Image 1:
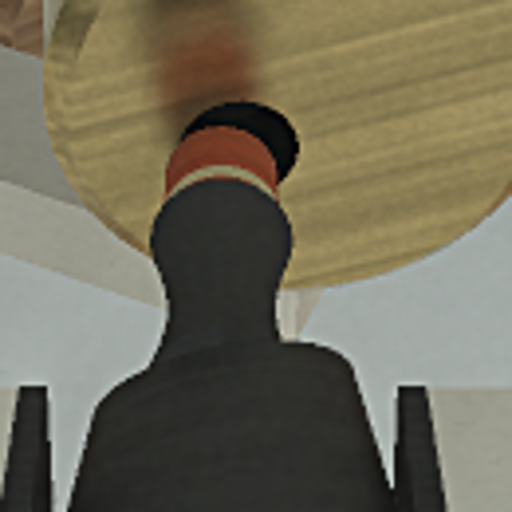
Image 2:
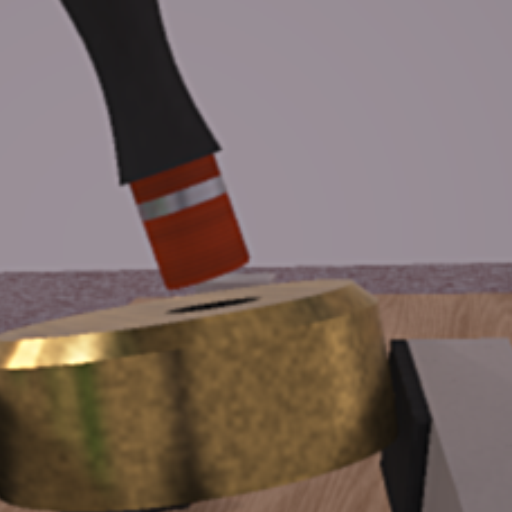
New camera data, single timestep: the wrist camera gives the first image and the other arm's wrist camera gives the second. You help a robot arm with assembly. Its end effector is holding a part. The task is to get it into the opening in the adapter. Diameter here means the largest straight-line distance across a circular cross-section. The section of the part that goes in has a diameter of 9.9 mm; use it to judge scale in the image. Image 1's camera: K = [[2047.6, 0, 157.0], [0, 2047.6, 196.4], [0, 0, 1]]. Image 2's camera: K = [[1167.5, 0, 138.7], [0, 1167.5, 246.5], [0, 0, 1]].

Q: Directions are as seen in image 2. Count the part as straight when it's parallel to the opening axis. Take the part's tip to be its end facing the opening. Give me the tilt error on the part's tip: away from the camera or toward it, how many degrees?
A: Away from the camera, 4°

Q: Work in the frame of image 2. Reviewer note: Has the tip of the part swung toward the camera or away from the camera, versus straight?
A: The tip has swung 4° away from the camera.

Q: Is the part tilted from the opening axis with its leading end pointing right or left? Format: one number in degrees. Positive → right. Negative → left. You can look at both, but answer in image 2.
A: 10

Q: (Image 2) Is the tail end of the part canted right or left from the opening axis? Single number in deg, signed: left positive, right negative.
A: 10

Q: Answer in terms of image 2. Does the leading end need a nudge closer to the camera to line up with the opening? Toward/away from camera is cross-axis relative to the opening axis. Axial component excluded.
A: No

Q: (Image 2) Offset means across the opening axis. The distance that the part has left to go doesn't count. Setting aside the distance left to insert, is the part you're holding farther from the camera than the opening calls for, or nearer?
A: Nearer
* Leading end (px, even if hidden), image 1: (221, 174)
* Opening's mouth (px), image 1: (238, 150)
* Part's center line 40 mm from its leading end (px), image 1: (221, 427)
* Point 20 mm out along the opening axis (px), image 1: (256, 294)
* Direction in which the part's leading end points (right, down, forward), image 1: [0.03, -0.46, 0.89]
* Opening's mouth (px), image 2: (213, 305)
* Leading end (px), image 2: (208, 275)
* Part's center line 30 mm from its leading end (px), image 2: (117, 14)
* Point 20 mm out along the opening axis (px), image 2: (184, 127)
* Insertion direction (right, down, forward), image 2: [0.16, 0.99, 0.01]
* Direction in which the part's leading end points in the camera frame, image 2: [0.33, 0.94, 0.07]
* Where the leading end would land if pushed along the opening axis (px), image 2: (213, 306)
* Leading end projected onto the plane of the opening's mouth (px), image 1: (218, 151)

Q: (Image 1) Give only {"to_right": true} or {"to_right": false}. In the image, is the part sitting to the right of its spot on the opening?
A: {"to_right": false}

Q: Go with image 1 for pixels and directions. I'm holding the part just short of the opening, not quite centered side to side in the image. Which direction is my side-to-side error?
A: Leftward.
